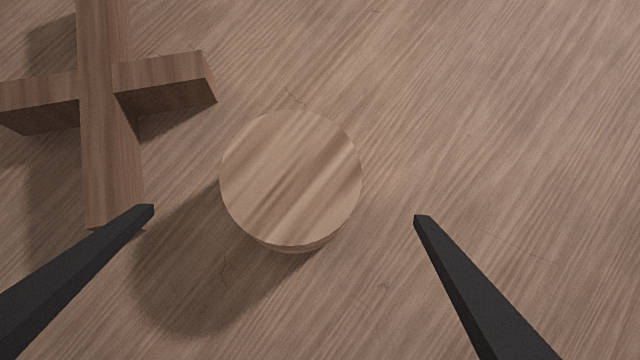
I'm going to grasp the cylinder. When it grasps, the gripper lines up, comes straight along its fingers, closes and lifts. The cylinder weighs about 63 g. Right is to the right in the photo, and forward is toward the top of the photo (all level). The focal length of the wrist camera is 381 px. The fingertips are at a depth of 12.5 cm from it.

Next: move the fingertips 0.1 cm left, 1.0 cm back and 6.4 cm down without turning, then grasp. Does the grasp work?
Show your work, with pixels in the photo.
Open fingertips: [202, 254] and [379, 261]
Their height above the table: 0.5 cm
Way in: clear.
Between the pads: nothing. They close 0.1 cm to the side of it.
Answer: No

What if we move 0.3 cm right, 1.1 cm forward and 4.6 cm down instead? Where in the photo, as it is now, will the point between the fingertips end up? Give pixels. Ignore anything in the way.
[297, 208]

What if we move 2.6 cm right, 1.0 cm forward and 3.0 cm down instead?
[354, 203]

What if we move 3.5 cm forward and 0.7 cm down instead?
[287, 124]

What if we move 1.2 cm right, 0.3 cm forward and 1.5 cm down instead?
[319, 213]
